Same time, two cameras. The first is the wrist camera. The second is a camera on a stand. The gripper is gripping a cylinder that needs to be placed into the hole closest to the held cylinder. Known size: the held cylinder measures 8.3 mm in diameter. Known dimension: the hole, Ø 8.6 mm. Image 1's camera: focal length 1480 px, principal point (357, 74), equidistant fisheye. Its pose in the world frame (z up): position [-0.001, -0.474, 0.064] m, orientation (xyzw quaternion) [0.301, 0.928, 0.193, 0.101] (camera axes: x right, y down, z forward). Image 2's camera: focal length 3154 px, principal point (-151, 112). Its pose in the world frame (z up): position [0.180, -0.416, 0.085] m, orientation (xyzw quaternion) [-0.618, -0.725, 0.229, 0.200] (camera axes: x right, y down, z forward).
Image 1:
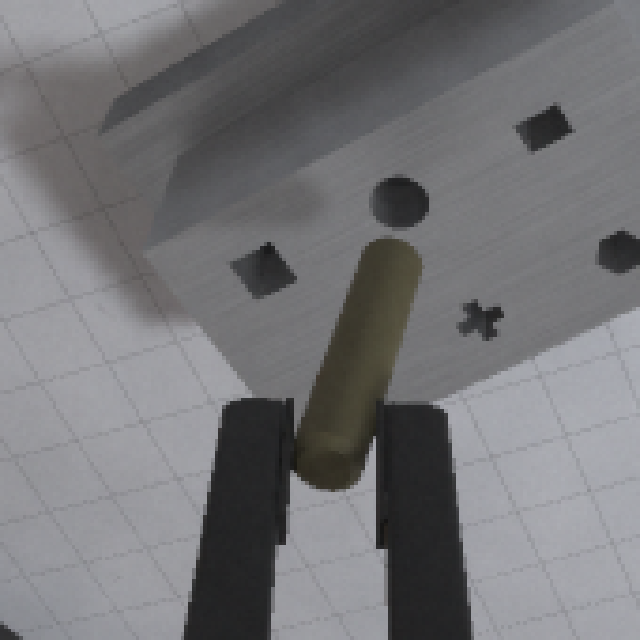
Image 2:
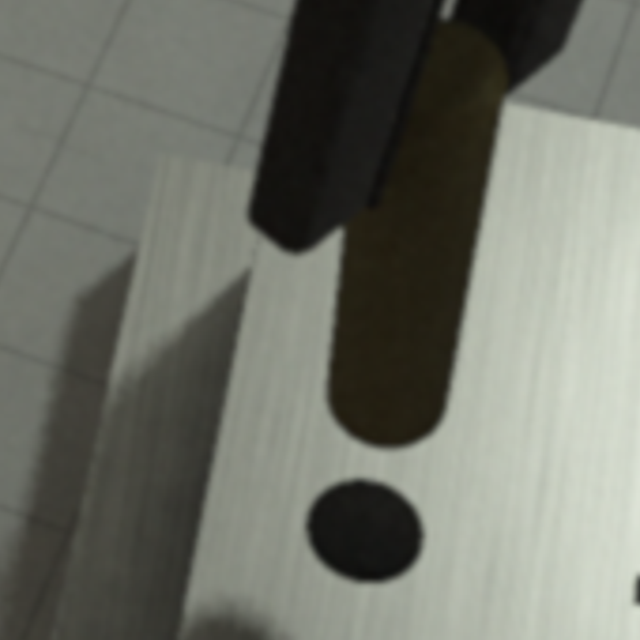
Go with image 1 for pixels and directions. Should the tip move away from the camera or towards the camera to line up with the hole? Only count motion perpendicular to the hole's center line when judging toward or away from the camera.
Away

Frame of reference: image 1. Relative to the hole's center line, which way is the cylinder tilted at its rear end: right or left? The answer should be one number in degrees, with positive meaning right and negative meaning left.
-7

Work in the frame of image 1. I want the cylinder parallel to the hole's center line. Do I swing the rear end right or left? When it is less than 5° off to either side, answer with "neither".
Right
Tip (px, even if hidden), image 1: (392, 259)
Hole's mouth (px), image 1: (399, 203)
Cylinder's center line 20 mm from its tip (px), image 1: (364, 345)
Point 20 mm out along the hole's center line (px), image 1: (392, 279)
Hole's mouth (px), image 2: (365, 530)
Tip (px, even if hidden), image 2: (385, 401)
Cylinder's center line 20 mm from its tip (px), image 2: (406, 263)
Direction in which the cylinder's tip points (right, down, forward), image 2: [0.08, 0.51, 0.85]
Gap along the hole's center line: 17.1 mm
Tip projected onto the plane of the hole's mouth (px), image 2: (351, 520)
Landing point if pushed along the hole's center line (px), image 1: (399, 195)
